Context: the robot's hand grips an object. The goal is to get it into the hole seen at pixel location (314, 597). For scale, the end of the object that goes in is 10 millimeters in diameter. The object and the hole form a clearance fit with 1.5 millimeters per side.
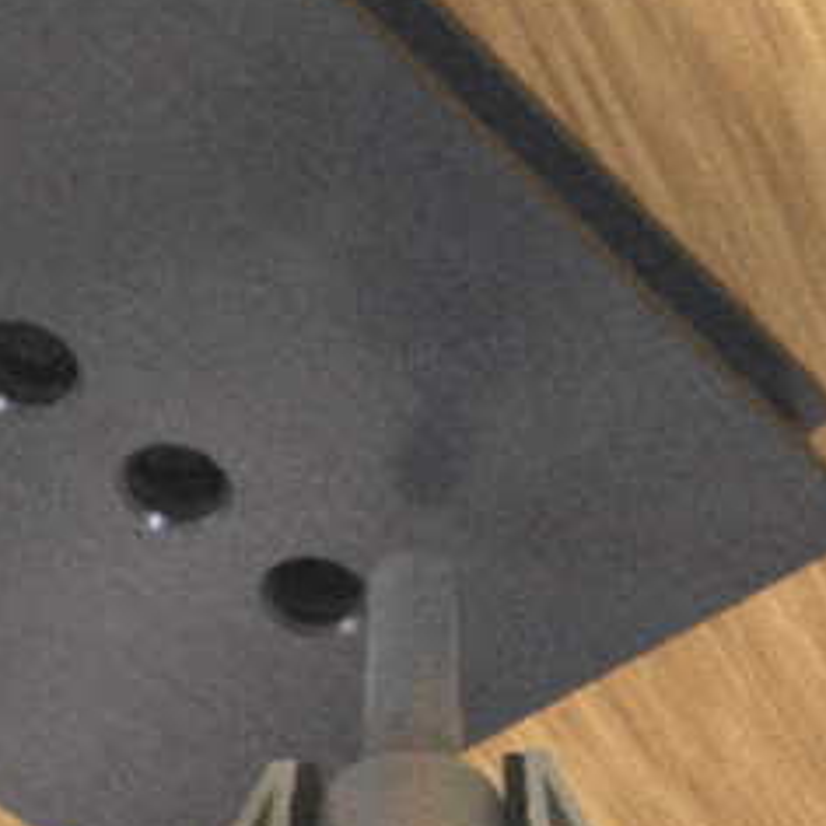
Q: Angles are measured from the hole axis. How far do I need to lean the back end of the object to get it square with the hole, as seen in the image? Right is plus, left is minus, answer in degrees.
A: -4°
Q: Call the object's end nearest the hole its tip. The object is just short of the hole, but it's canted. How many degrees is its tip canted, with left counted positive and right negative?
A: +4°
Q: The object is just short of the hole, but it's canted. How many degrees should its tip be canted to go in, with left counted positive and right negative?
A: -4°
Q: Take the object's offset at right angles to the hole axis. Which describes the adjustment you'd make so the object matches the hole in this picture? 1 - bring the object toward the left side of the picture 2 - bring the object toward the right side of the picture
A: 1
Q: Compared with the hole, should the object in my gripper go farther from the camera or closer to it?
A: It should go farther from the camera.
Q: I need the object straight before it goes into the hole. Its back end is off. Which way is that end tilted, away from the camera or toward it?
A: Toward the camera.
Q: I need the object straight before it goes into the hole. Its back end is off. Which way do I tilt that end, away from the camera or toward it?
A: Away from the camera.
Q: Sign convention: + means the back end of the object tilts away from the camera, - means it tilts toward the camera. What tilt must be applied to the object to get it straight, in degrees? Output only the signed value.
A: +3
